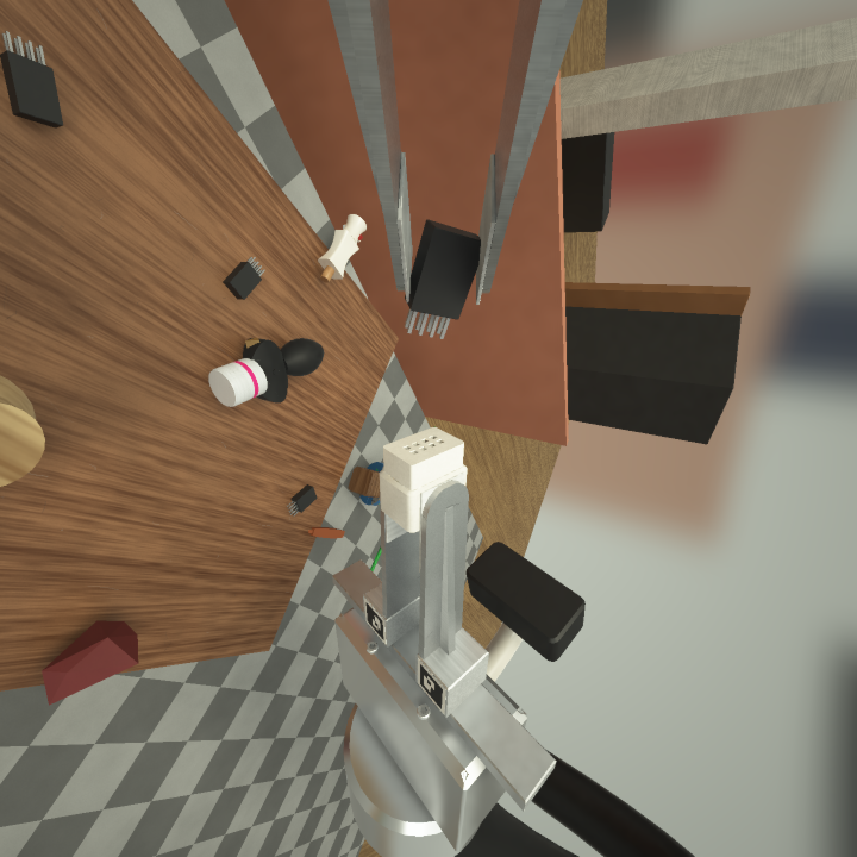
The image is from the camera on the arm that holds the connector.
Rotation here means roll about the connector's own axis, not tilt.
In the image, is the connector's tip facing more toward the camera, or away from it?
away

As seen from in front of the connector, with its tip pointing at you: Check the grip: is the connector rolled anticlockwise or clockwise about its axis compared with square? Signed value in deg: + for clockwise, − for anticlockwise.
+18
